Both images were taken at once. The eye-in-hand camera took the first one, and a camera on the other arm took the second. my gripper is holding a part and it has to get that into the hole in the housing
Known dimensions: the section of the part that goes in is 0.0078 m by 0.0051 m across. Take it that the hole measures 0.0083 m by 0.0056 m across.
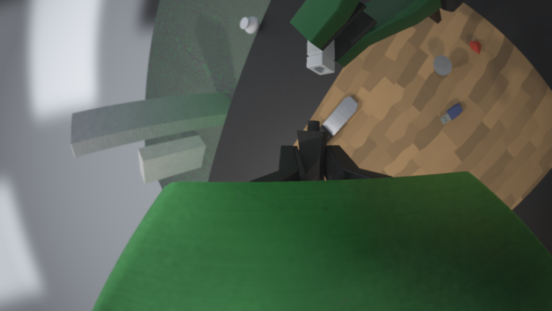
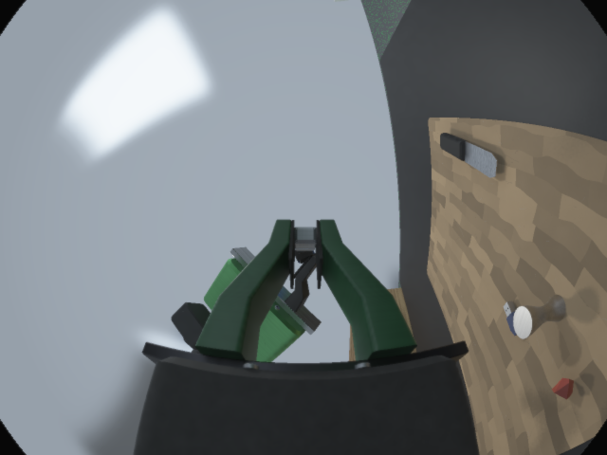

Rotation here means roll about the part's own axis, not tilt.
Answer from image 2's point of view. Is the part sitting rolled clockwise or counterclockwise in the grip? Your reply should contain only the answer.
clockwise

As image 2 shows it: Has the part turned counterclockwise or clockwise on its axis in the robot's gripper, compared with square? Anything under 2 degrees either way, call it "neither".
clockwise

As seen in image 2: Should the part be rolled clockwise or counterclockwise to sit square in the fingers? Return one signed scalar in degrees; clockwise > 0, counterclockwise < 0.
-25

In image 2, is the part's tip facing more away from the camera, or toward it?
toward

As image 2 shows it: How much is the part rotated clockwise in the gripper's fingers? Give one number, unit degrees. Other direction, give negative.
25
